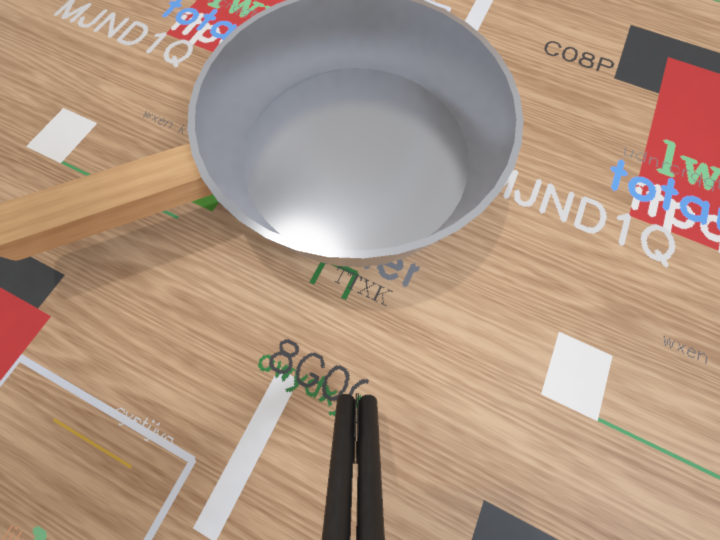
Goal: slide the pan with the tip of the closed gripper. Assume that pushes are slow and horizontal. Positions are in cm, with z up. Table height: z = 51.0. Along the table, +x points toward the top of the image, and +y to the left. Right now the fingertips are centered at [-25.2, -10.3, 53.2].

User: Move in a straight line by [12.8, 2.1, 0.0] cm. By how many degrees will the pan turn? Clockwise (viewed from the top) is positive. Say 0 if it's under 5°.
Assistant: 11

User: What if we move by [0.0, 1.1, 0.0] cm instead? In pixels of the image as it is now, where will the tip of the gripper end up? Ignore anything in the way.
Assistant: [331, 406]

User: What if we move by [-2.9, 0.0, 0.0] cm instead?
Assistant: [356, 482]

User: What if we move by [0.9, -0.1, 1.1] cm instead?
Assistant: [360, 385]

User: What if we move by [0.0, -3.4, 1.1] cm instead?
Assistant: [440, 409]
